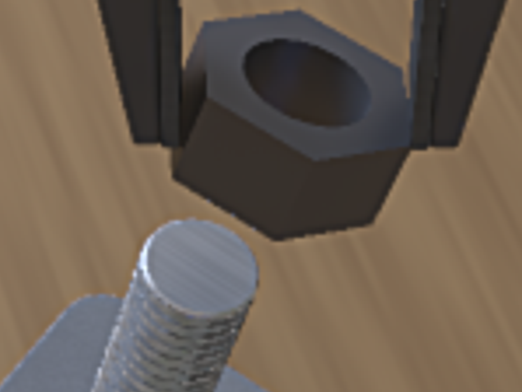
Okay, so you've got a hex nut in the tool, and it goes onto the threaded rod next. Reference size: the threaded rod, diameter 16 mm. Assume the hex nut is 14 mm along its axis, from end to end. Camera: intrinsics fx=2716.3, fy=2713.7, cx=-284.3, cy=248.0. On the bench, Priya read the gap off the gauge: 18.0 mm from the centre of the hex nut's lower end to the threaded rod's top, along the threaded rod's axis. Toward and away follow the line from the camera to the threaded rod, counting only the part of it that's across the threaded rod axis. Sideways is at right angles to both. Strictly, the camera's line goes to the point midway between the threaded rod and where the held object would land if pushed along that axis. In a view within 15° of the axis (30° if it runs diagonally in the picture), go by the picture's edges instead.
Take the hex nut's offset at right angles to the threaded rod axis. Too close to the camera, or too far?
Too far.
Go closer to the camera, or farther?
Closer.
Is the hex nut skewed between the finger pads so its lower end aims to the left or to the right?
left
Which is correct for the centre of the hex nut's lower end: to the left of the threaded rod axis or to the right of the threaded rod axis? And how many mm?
3.0 mm right
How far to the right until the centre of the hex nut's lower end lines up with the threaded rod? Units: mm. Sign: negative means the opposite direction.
-3.0
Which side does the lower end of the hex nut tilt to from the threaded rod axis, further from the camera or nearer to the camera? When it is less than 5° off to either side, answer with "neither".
nearer
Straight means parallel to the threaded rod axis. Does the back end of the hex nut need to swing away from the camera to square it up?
No
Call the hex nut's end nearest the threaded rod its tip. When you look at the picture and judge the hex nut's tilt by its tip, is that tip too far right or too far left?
The tip is too far left.
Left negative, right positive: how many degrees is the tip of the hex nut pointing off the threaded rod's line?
-2°
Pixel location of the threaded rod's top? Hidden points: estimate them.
(201, 265)
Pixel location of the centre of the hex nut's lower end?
(268, 165)
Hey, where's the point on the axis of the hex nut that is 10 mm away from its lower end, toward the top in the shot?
(296, 104)
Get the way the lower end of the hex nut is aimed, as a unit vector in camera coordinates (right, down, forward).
[-0.21, 0.71, 0.67]
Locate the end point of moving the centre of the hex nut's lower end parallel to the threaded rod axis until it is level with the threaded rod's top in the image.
(234, 247)
